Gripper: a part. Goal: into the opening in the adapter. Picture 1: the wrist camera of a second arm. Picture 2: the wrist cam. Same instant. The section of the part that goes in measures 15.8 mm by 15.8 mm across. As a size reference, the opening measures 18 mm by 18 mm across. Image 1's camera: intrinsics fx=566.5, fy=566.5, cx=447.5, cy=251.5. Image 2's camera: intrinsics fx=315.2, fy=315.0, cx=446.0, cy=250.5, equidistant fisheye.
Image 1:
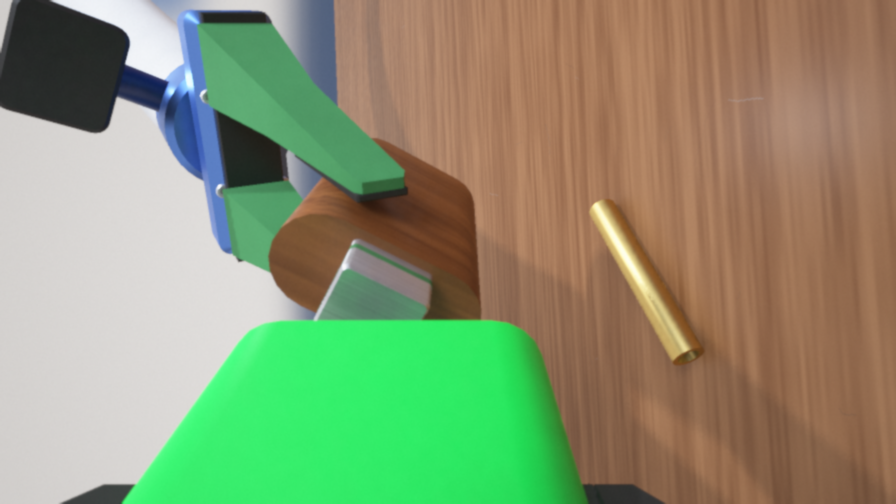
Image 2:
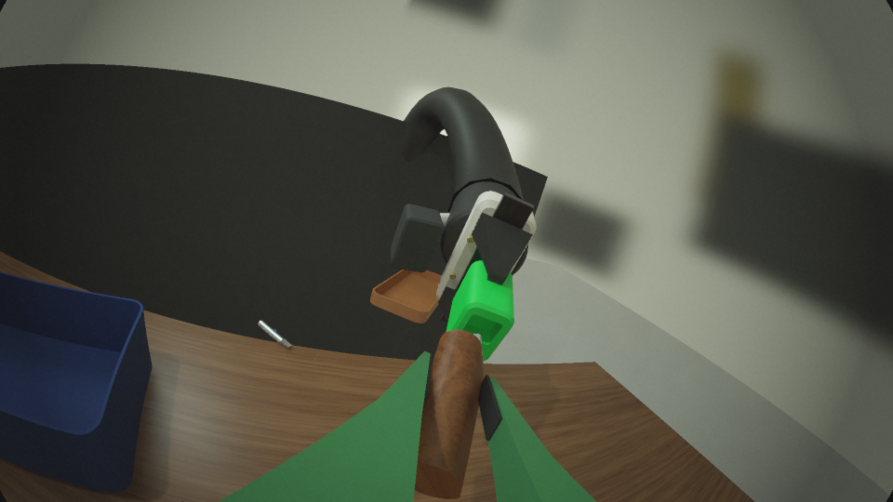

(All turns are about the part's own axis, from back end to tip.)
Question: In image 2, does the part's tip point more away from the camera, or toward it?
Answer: away

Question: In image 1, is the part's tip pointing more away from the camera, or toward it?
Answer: toward

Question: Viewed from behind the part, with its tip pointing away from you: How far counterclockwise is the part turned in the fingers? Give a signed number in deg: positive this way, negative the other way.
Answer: 28
